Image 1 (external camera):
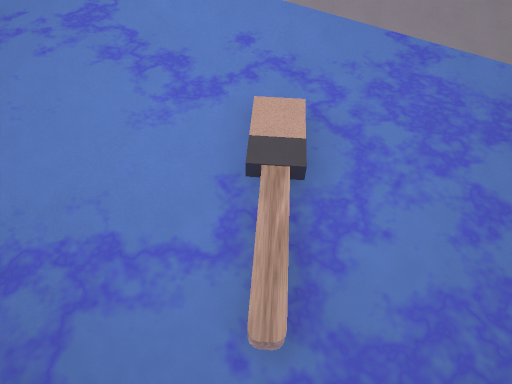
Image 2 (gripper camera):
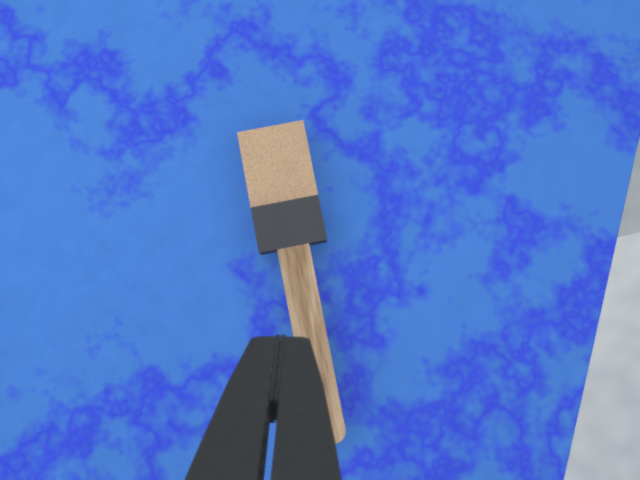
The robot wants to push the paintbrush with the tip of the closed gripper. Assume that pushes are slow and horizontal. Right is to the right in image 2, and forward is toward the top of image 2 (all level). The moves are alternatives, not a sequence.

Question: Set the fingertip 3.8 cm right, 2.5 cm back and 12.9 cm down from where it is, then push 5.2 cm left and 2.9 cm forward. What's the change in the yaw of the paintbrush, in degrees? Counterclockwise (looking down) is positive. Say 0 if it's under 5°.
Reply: -24

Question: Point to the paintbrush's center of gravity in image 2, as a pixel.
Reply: [294, 252]

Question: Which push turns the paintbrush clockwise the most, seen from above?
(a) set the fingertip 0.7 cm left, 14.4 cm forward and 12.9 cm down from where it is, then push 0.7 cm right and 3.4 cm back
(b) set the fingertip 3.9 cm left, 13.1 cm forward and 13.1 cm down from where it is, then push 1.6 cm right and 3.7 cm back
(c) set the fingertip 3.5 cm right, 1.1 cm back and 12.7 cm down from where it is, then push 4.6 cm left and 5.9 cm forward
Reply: (c)

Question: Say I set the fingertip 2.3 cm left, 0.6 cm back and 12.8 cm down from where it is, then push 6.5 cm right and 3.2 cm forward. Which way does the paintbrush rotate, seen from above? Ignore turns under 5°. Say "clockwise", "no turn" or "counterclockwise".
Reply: counterclockwise

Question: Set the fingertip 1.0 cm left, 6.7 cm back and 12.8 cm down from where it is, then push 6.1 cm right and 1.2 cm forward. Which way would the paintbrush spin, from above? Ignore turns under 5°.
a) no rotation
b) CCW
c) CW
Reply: b
